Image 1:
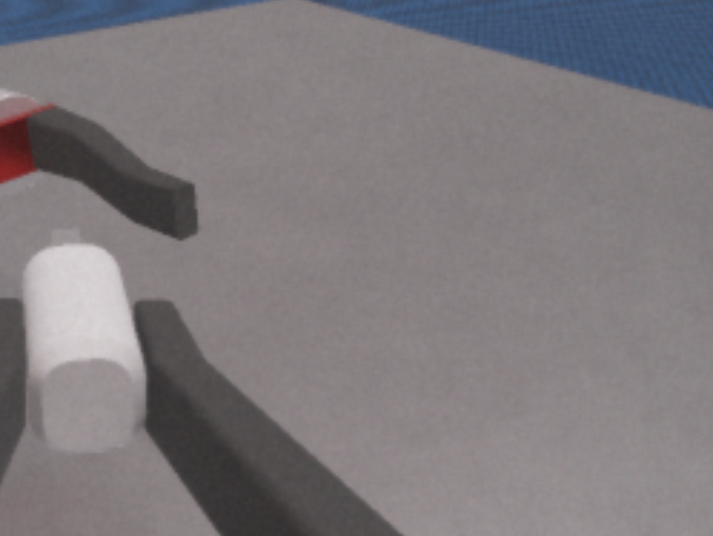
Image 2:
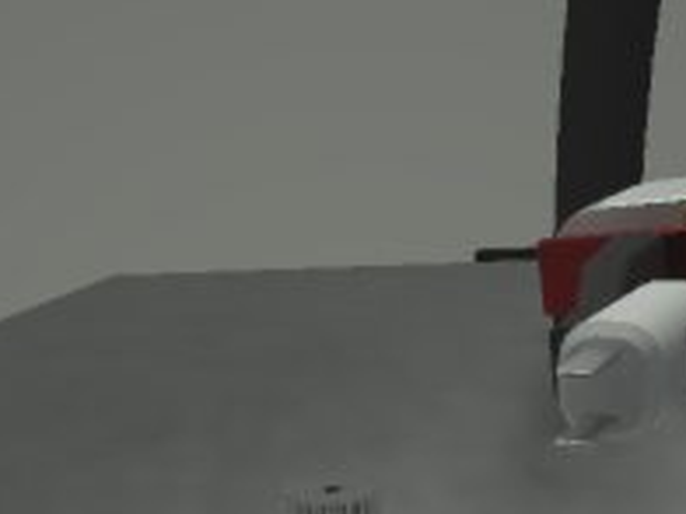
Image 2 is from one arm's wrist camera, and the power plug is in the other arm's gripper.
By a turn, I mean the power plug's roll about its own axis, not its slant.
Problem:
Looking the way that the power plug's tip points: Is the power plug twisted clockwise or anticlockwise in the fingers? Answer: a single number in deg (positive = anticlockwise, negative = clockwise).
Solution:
6
